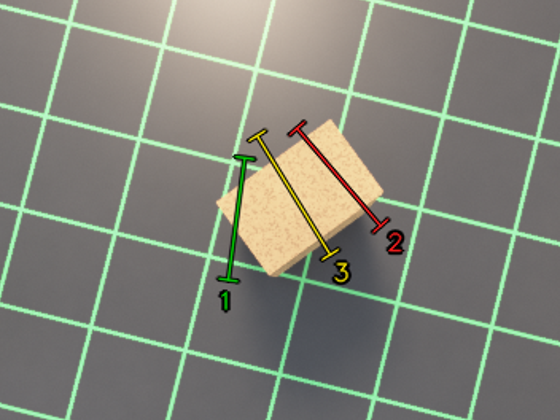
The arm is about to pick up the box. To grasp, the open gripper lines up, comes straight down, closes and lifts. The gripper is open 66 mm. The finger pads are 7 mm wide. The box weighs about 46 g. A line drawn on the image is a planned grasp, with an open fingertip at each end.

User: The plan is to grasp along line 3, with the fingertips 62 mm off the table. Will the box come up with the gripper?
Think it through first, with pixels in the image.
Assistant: Open fingertips: (257, 135) and (330, 254)
Way in: clear.
The fingers overlap it by 8 mm from their tips.
Width at the pads: 41 mm
Once gripped, the pads press on it head-on.
Weight: about 46 g
Center of mass: (299, 208), 2 mm horizontally from the middle of where it's gripped
The pads can hold that.
Answer: Yes
